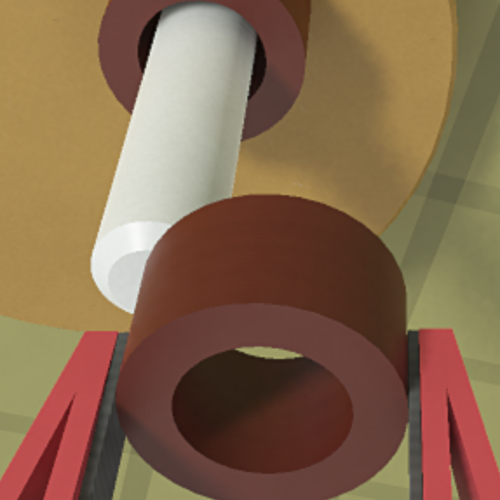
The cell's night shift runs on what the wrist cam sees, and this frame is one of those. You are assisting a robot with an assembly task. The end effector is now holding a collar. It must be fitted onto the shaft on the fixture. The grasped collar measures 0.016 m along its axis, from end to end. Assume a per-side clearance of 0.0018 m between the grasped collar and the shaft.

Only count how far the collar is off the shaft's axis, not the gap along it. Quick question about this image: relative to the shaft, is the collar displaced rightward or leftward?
It's displaced rightward.
